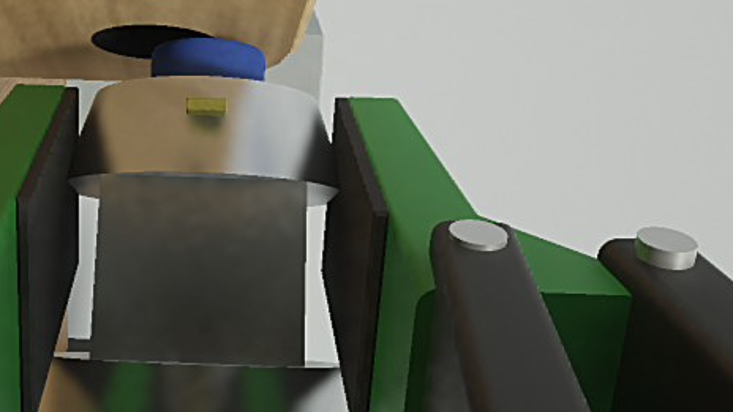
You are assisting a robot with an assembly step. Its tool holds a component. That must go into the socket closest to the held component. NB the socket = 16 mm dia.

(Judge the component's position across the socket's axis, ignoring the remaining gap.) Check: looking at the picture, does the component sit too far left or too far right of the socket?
Too far right
